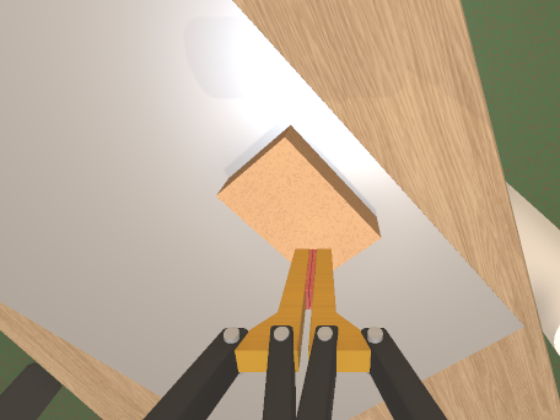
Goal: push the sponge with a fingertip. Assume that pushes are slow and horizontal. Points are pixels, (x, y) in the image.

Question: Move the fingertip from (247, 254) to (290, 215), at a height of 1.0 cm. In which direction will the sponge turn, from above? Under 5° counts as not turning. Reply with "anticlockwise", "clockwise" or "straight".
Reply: straight
